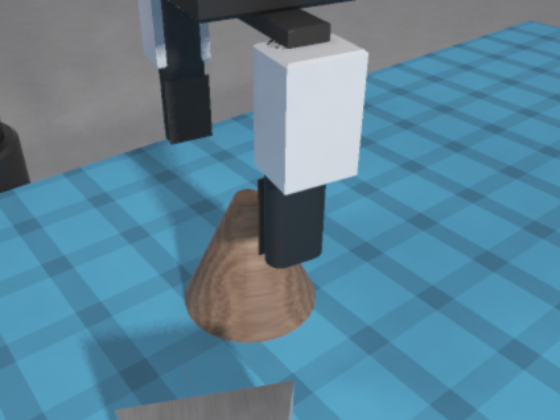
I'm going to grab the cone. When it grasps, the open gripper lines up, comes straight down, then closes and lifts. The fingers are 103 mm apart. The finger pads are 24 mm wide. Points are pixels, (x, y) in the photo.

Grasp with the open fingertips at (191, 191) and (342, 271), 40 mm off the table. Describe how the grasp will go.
It's held firmly, and lifts cleanly.
